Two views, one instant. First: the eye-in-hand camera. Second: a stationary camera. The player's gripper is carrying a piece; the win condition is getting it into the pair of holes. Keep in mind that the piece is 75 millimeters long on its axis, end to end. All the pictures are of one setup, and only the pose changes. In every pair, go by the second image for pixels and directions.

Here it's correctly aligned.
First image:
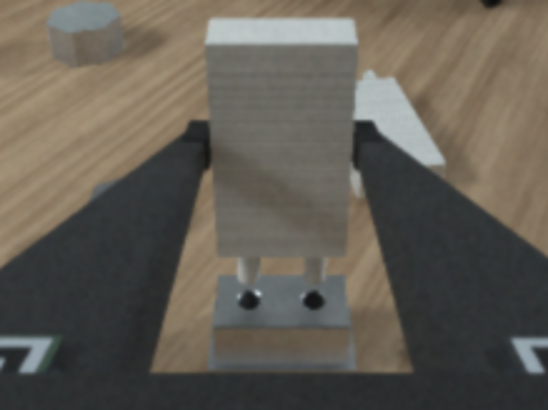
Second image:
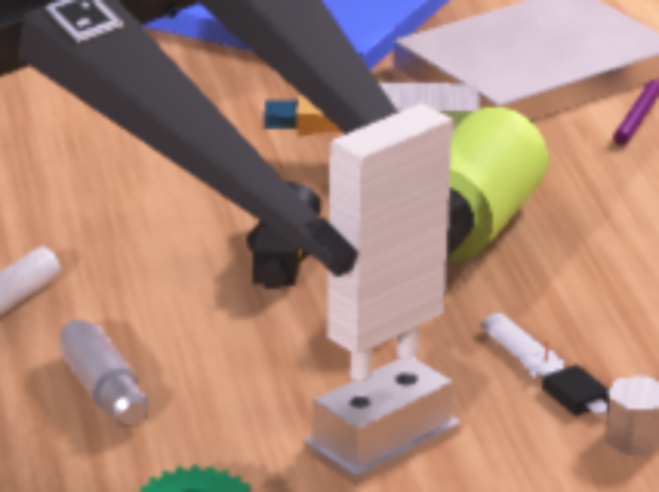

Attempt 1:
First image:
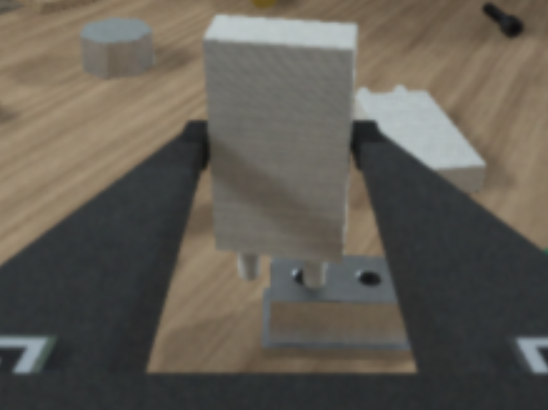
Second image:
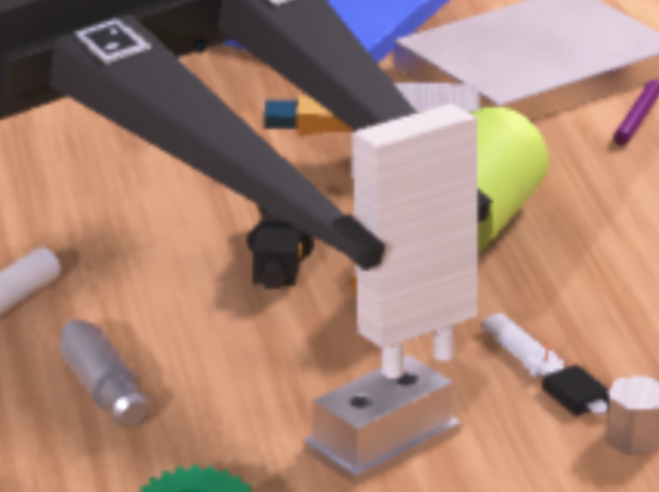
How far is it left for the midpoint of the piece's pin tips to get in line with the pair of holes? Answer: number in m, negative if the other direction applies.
0.0098
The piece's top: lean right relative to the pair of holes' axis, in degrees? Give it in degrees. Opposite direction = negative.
-3
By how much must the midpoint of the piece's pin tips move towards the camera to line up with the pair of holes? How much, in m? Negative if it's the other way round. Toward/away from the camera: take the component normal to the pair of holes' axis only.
0.0118
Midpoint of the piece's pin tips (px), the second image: (418, 366)

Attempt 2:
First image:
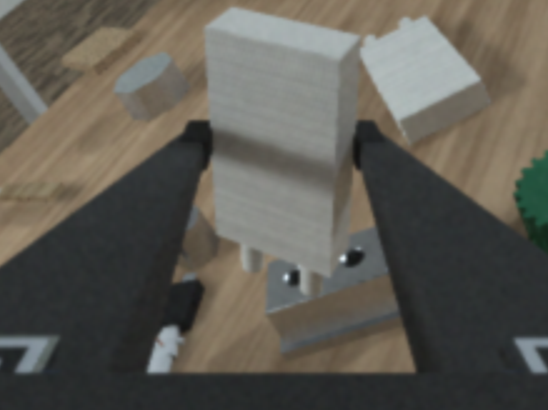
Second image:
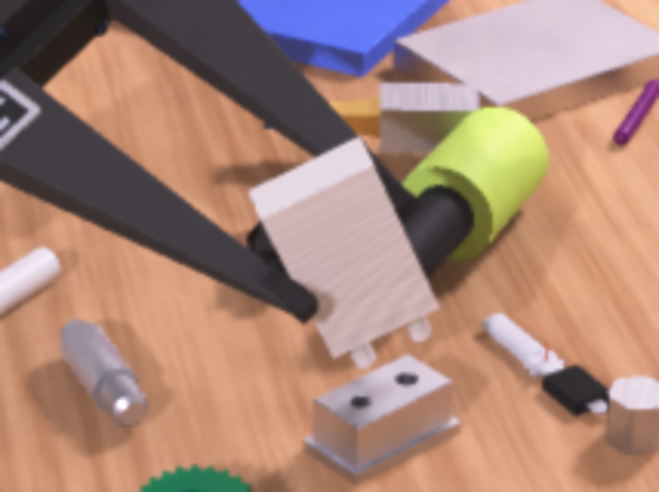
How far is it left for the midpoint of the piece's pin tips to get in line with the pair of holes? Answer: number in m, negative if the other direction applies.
0.0026
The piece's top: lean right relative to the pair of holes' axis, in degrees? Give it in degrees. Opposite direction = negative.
-18
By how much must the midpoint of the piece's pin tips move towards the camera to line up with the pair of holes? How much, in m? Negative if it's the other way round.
0.0112
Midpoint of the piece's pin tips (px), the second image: (393, 347)

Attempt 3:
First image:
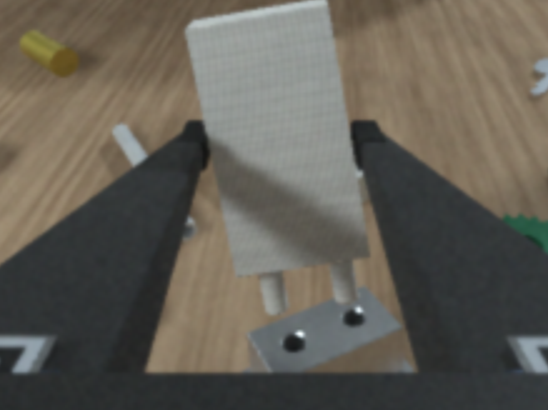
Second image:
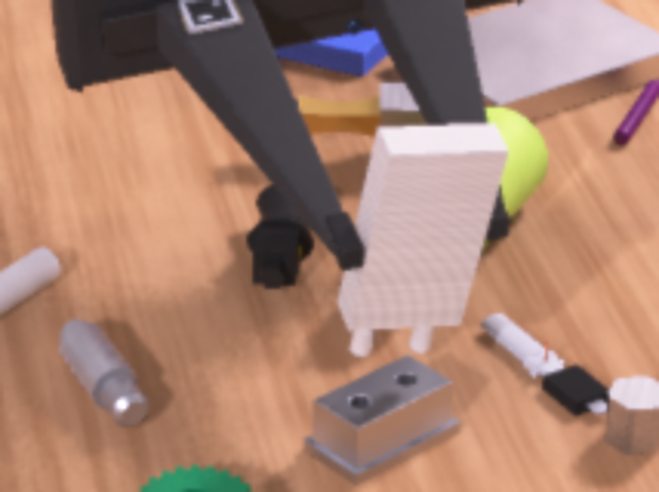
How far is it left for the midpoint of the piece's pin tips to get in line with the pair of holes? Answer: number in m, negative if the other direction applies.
0.0014
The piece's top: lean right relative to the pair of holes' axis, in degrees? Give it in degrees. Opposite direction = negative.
9
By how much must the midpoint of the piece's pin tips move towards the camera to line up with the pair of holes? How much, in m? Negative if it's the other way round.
0.0041
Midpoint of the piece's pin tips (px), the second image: (389, 349)
